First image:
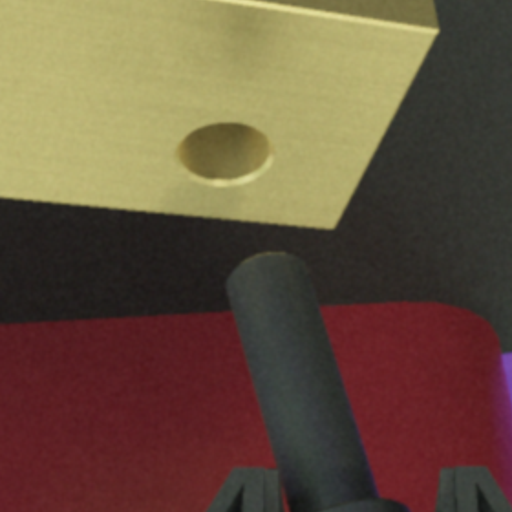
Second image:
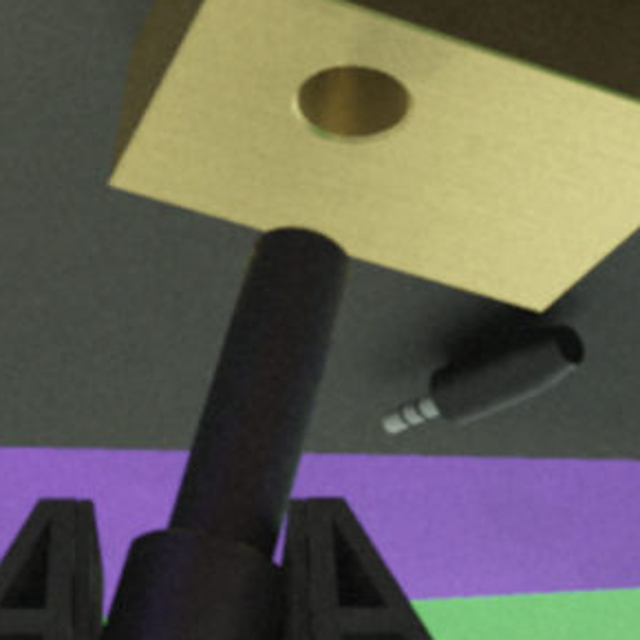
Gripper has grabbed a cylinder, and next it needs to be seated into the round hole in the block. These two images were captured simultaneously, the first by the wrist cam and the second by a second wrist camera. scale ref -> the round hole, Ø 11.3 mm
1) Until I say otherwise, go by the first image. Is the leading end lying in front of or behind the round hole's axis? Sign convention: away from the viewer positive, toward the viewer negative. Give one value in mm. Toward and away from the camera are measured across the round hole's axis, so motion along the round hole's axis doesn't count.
-0.1
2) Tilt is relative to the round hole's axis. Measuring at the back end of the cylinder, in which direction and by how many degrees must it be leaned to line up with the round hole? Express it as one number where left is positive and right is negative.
+9.0°
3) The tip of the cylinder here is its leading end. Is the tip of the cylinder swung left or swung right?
It's swung left.
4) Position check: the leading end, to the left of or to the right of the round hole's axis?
Right
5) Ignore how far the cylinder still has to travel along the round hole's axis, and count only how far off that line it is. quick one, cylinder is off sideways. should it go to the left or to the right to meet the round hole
to the left
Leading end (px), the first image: (265, 273)
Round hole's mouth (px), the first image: (224, 155)
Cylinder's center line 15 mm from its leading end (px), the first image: (297, 382)
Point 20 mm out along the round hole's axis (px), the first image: (237, 292)
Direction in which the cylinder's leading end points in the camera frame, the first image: [-0.27, -0.85, 0.46]
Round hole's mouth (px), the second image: (352, 106)
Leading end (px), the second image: (304, 251)
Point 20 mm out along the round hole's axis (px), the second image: (338, 274)
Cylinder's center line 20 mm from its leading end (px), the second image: (251, 433)
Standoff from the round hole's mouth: 17.9 mm
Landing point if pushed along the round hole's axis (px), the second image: (318, 103)
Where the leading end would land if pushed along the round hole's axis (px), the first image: (252, 152)
